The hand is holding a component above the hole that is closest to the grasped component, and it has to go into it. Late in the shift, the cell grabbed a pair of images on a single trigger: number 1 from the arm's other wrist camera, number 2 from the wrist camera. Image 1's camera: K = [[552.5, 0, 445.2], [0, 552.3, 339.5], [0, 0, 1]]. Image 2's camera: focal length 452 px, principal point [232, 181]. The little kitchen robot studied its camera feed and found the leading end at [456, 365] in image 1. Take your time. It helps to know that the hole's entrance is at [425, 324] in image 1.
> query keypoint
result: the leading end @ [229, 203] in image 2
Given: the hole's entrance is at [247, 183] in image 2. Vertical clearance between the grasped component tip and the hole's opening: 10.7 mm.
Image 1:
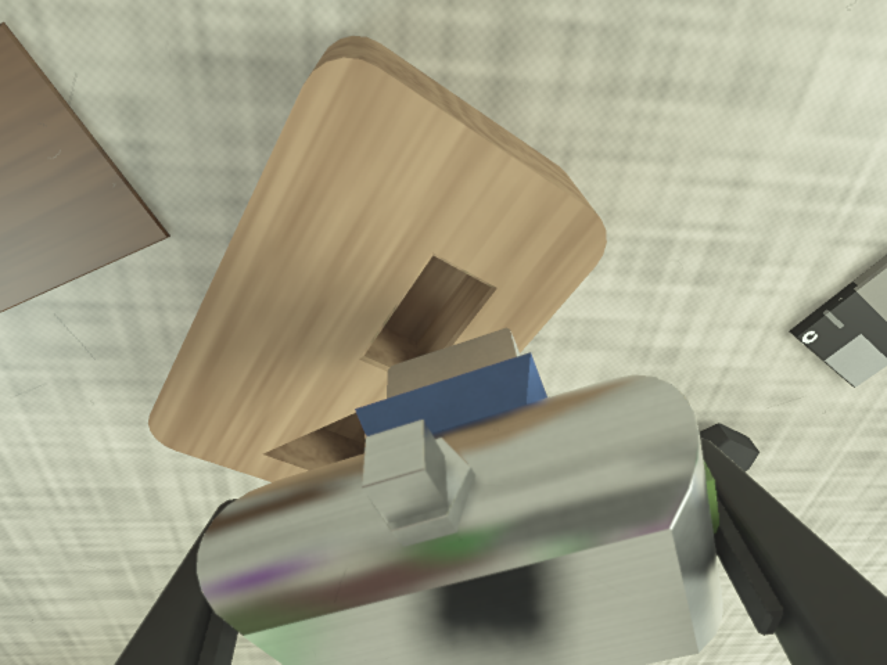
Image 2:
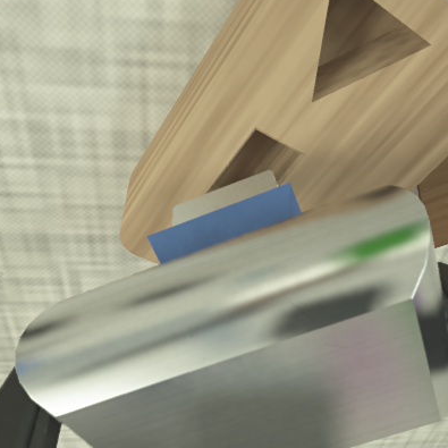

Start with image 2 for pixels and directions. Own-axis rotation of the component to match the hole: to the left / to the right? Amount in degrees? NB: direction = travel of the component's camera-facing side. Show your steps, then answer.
Across its leading end, its midline runs from [184, 220] to [275, 186]
Matched to the hole, that would run from [204, 237] to [257, 167]
So it's rolled about 36° to the right
So: 36 degrees left
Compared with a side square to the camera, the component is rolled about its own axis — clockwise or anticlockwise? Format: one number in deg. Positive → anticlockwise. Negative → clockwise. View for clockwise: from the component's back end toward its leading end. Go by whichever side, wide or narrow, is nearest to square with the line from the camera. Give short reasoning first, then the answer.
Across its leading end, its midline runs from [184, 220] to [275, 186]
Square to the camera, that would run from [181, 211] to [278, 195]
So it's rolled about 14° anticlockwise
So: 14
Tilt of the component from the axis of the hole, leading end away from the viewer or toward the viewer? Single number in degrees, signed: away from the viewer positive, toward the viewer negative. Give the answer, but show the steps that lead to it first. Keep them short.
Leading end at [229, 203]
30 mm back along its center line: [246, 306]
If it were straight, that would be at [241, 310]
The difference has a component of 3.8 px toward the viewer
At about 3.76 px/mm, that's 3.8 / 3.76 = 1.0 mm
Its back end leans asin(1.0 / 30) = 2° that way, so its leading end points away from the viewer
So: 2
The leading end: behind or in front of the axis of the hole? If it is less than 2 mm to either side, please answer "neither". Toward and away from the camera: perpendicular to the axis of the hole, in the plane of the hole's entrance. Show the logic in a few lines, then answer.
Image 2: leading end at [229, 203], hole at [247, 183]
Image 1: leading end at [456, 365], hole at [425, 324]
Let g be the gap along the axis, d the offset away from image 2's camera, and s the offset to the right in image 2
s ≈ -4.9 mm
In image 2 it looks 3.8 mm out along the axis: 0.59 g + 0.81 d + 0.03 s = 3.8
In image 1 it looks 8.1 mm out along the axis: 0.56 g - 0.83 d + 0.06 s = 8.1
Solving: g = 10.7 mm, d = -2.9 mm
So: in front
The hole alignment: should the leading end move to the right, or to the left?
right
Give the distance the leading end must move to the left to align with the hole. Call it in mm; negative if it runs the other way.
-4.9
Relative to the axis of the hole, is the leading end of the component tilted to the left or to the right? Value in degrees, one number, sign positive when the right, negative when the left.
-2
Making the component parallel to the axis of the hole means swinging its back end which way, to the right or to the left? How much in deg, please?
2 degrees left
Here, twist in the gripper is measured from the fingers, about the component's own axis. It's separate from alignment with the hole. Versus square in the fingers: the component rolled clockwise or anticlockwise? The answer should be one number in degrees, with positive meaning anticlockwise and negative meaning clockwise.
15
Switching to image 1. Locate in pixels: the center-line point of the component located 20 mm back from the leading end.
[465, 447]
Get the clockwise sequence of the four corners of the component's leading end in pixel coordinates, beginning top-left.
[391, 365], [506, 327], [521, 365], [411, 400]
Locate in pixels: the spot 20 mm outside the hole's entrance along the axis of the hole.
[431, 390]
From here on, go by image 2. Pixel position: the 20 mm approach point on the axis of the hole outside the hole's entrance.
[257, 237]
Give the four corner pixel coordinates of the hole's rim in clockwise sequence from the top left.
[256, 130], [301, 155], [240, 228], [197, 209]
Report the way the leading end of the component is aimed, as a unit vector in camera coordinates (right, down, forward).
[-0.10, -0.55, 0.83]
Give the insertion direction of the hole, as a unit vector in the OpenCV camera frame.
[-0.07, -0.58, 0.81]
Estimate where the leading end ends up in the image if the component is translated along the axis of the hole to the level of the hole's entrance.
[226, 176]
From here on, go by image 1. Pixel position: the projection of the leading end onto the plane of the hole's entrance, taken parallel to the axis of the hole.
[452, 332]
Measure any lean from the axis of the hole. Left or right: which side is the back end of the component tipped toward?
Left
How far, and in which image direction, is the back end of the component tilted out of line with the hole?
2° to the left
